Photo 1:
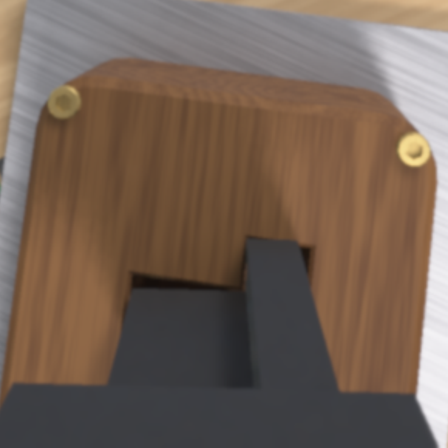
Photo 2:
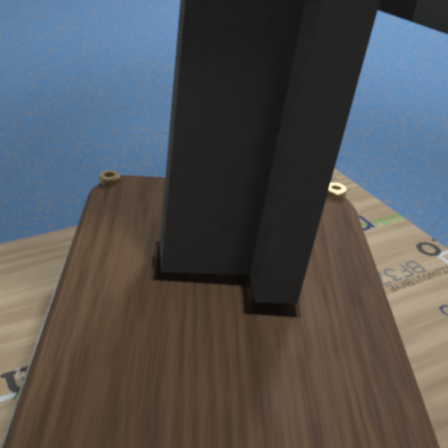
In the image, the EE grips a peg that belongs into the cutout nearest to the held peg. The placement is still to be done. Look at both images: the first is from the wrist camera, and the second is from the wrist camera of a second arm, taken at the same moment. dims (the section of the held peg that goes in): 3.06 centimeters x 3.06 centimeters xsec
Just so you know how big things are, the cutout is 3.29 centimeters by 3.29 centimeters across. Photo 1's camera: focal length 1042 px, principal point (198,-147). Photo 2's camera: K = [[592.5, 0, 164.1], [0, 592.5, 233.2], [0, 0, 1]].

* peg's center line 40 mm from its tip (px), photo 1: (212,415)
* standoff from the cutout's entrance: 0.9 mm
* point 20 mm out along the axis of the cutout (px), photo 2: (229,194)
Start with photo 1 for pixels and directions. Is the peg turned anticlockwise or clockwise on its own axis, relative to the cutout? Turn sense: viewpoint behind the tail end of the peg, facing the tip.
anticlockwise
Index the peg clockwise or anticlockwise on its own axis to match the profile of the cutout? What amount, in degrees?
clockwise, 6 degrees
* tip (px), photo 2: (222,259)
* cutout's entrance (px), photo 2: (222,264)
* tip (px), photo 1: (214,323)
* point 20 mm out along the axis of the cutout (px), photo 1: (207,367)
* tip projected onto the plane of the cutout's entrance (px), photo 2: (222,262)
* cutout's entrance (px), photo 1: (213,326)
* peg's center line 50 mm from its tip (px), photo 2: (255,58)
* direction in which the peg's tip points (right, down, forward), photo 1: [0.02, 0.11, 0.99]
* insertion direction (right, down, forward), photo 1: [0.07, 0.11, 0.99]
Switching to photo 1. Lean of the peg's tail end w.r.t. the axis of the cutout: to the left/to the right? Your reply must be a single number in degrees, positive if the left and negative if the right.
-3
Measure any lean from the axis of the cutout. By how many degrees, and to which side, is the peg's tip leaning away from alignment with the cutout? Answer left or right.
3 degrees, left
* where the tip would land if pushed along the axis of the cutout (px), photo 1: (214,321)
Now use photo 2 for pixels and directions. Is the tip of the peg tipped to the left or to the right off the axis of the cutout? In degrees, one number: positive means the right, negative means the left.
-3
